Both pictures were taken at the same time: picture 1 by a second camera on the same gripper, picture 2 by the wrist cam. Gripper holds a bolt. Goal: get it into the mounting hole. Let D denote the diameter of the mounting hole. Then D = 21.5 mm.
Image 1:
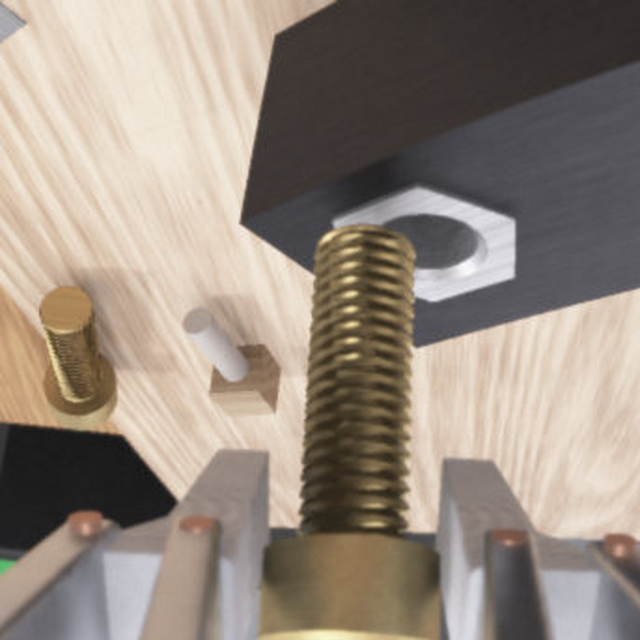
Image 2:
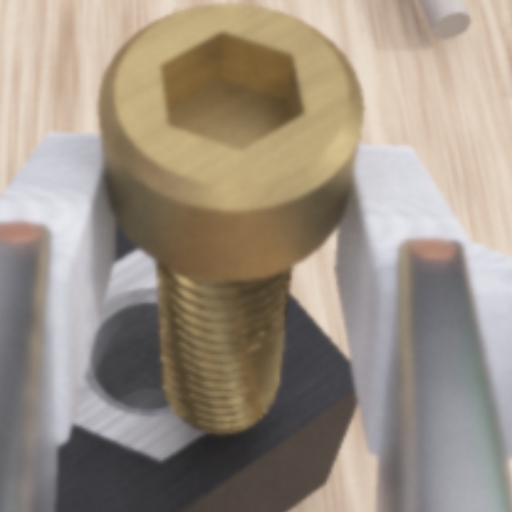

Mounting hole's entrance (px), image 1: [427, 249]
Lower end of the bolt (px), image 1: [365, 249]
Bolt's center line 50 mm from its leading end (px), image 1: [354, 491]
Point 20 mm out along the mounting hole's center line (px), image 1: [423, 331]
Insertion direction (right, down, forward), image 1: [0.06, -0.96, 0.28]
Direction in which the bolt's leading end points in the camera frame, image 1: [0.03, -0.97, 0.25]
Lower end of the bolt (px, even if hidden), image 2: [219, 383]
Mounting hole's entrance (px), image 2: [149, 350]
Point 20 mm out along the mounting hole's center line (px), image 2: [148, 299]
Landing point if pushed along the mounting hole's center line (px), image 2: [218, 399]
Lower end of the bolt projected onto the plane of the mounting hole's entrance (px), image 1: [368, 220]
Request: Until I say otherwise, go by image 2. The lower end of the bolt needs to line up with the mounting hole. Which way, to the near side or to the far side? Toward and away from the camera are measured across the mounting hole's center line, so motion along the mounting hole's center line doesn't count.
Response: Far side
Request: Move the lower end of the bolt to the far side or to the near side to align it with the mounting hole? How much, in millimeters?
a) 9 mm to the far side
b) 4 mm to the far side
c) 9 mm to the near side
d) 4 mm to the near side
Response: a
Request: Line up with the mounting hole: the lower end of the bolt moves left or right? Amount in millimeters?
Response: Left, 13 mm
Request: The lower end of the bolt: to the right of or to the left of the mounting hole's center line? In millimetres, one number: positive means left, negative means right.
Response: -13
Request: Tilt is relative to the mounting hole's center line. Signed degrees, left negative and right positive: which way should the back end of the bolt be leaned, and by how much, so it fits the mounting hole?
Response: +2°
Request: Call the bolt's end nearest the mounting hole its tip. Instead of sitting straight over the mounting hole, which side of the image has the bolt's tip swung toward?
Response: Right
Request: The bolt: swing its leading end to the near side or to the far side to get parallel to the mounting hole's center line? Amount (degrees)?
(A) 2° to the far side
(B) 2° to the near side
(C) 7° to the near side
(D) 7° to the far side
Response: A
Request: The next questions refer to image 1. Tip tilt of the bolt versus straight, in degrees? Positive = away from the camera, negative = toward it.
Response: -2°
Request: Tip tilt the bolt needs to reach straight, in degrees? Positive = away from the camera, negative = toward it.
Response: +2°
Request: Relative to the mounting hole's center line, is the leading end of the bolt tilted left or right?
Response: Left
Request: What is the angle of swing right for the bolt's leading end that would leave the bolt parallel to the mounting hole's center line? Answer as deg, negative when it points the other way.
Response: 2
